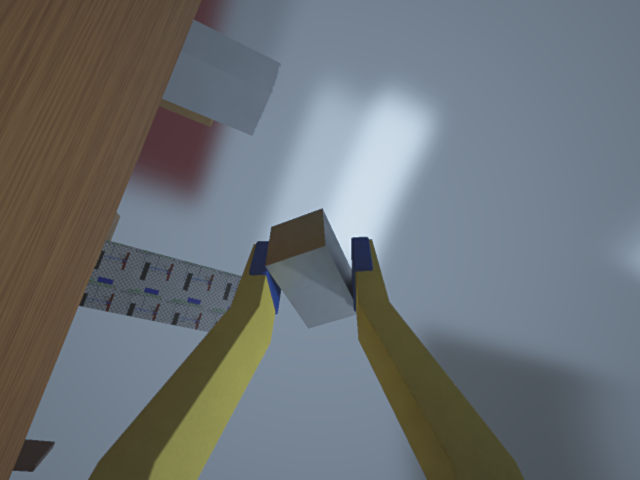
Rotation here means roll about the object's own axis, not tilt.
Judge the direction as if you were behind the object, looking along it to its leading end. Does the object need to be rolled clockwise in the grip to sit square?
yes
